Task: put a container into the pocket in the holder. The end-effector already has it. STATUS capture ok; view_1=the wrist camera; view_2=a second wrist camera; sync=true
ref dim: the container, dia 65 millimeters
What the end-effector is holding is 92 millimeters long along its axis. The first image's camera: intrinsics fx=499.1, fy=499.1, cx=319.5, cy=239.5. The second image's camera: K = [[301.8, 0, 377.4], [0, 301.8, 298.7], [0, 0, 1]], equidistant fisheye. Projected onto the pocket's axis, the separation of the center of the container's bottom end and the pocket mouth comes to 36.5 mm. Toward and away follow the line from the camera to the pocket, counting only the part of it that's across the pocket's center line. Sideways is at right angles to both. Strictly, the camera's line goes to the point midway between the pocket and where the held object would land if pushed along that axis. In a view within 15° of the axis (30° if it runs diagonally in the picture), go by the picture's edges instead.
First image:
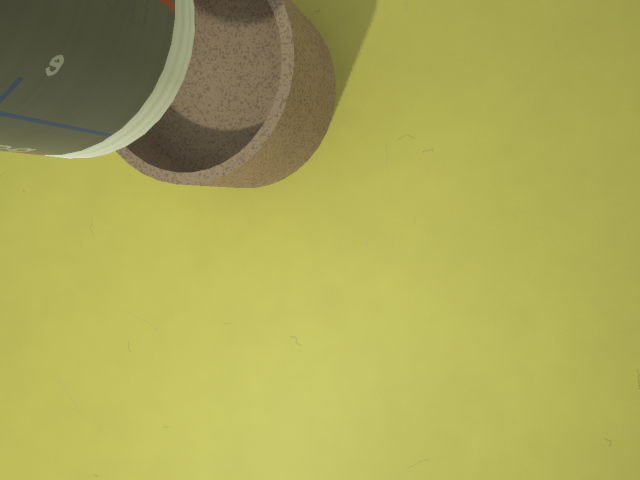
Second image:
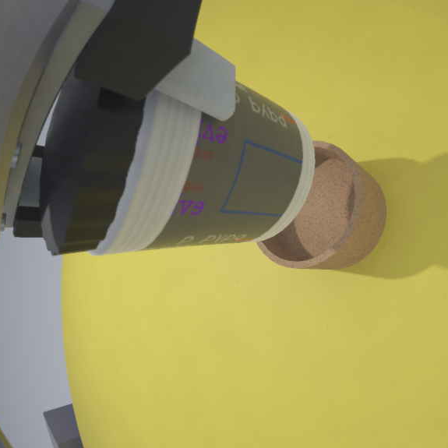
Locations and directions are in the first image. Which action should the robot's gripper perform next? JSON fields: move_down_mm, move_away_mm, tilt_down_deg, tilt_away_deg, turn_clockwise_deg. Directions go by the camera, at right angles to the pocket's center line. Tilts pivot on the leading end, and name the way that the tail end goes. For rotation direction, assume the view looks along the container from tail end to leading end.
{"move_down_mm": -2.6, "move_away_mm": -6.3, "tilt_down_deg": 2, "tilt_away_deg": 6, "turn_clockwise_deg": 0}
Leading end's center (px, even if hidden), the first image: [79, 29]
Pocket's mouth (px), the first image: [183, 65]
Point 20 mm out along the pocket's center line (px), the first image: [143, 47]
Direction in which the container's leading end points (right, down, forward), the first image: [0.19, -0.08, 0.98]
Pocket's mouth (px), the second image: [299, 202]
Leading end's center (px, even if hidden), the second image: [256, 173]
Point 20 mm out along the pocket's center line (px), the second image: [278, 194]
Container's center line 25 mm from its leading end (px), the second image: [219, 164]
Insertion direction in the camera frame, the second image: [0.31, -0.07, 0.95]
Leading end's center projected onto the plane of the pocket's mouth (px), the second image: [297, 191]
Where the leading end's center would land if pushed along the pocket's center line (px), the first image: [165, 66]
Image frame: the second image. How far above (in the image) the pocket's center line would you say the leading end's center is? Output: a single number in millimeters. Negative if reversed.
5.4
